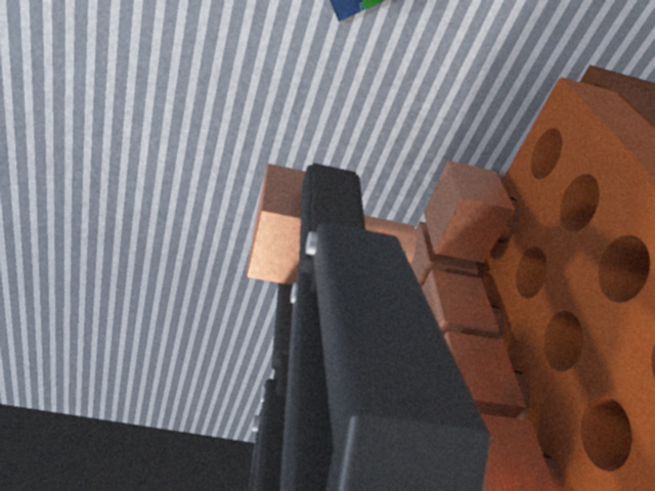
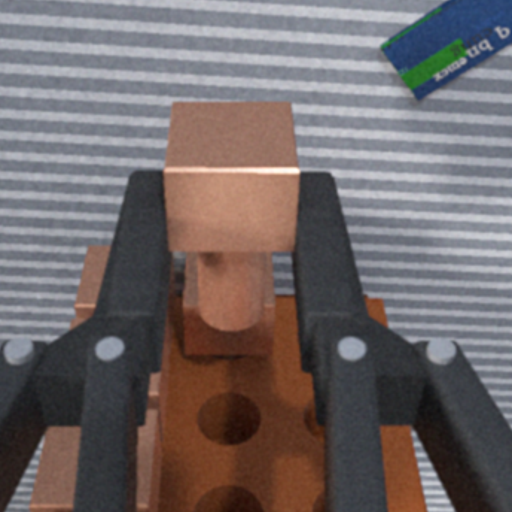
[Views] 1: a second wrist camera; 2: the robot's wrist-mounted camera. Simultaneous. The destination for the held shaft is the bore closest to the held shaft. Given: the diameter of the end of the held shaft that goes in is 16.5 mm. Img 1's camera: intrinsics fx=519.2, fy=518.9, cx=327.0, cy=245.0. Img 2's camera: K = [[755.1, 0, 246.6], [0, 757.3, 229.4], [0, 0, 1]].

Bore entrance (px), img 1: (530, 272)
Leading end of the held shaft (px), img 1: (406, 248)
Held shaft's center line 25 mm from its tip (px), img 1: (335, 234)
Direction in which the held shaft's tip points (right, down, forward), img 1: [0.97, 0.18, 0.17]
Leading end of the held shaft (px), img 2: (231, 306)
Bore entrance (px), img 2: (229, 418)
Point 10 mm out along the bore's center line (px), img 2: (229, 396)
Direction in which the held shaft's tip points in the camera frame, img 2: [-0.01, 0.77, 0.64]
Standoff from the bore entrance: 47 mm
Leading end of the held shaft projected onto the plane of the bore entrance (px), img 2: (231, 420)
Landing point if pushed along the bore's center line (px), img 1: (532, 272)
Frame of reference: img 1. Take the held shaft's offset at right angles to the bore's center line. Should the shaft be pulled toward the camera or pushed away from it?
pushed
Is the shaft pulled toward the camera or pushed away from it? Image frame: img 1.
pulled
